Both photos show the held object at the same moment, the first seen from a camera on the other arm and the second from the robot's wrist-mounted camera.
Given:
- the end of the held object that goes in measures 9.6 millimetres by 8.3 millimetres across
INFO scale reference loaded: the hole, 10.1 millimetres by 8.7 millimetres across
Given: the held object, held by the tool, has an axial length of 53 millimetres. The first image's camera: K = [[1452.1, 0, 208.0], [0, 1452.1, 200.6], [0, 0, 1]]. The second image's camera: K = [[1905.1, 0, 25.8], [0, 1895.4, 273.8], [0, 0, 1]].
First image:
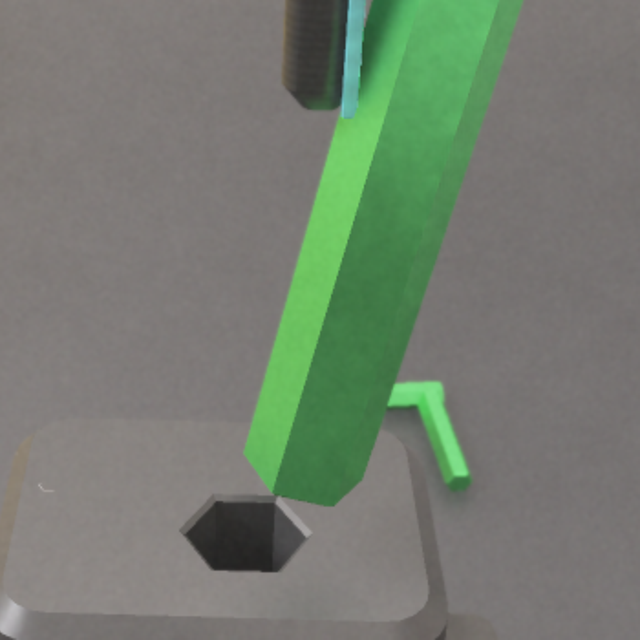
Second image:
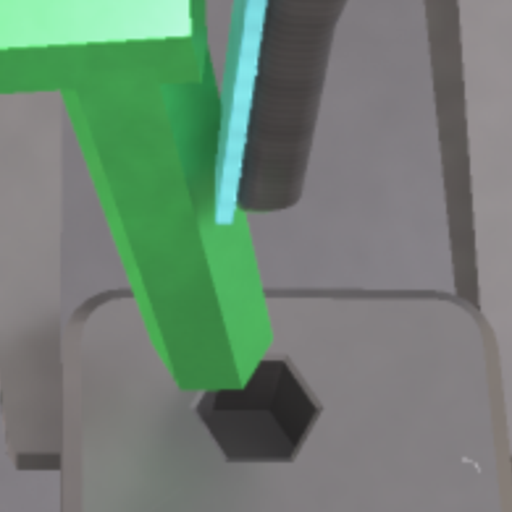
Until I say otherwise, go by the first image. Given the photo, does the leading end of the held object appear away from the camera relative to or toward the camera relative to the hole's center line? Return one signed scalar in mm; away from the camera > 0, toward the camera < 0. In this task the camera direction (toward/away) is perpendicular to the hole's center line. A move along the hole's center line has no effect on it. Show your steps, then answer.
The first image: tip at (301, 472), hole at (245, 531)
The second image: tip at (213, 344), hole at (256, 407)
Let g be the gap along the axis, d the offset away from the first image's camera, and s the offset to the right in the first image
s ≈ 4.2 mm
In the first image it looks 4.8 mm out along the axis: 0.77 g + 0.64 d - 0.01 s = 4.8
In the second image it looks 3.9 mm out along the axis: 0.39 g - 0.9 d - 0.22 s = 3.9
Solving: g = 7.9 mm, d = -1.9 mm
Final answer: -1.9
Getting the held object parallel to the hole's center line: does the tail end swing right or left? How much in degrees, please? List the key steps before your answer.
Tip at (301, 472)
30 mm back along its center line: (405, 134)
If it were straight, that would be at (321, 123)
The difference has a component of 85.3 px right
At about 14.49 px/mm, that's 85.3 / 14.49 = 5.9 mm
Its tail end leans asin(5.9 / 30) = 11° that way, so its tip points left
Final answer: left, 11 degrees
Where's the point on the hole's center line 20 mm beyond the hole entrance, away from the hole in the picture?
(253, 325)
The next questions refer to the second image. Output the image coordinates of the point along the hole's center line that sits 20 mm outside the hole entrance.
(284, 304)
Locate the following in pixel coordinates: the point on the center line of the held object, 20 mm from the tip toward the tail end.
(179, 229)
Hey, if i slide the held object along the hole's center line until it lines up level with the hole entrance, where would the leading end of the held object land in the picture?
(205, 382)
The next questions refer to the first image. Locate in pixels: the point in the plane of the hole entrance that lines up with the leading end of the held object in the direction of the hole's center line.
(296, 550)
